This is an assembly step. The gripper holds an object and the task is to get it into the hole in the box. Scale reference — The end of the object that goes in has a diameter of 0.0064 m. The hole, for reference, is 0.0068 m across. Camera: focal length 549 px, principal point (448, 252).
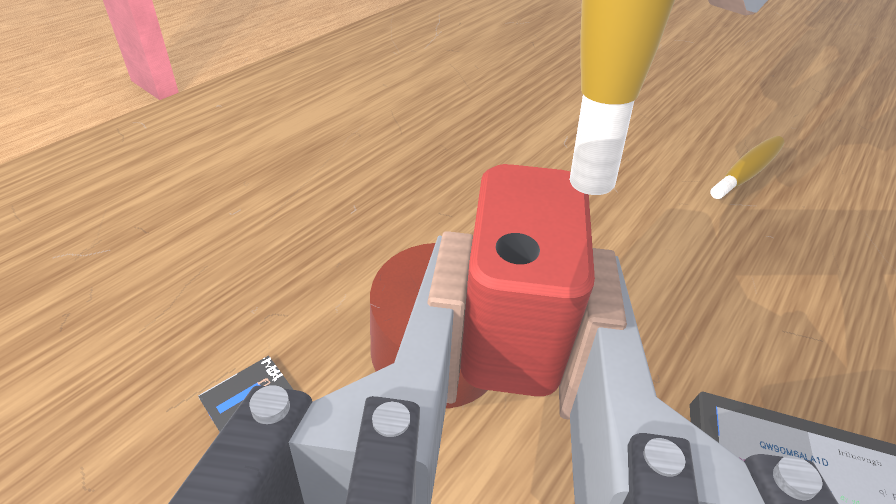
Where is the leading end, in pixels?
(592, 182)

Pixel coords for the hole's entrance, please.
(517, 248)

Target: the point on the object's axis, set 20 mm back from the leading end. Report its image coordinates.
(618, 43)

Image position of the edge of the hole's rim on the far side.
(521, 233)

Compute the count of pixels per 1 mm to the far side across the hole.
4.6

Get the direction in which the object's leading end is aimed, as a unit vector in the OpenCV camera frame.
[0.01, 0.75, 0.66]

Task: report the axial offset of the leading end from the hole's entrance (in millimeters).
10.5 mm

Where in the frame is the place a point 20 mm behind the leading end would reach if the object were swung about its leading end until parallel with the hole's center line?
(629, 49)

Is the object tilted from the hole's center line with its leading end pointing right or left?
Right

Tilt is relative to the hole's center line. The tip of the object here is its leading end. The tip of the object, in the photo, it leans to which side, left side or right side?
right

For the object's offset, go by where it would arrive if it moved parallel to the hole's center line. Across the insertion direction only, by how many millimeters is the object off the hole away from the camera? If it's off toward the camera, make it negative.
+5.7 mm

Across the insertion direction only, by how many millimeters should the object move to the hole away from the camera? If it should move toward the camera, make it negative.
-5.7 mm

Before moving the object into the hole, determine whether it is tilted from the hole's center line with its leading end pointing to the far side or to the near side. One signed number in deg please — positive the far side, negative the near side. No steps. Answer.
-4

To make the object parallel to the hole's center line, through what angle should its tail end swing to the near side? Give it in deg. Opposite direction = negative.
4
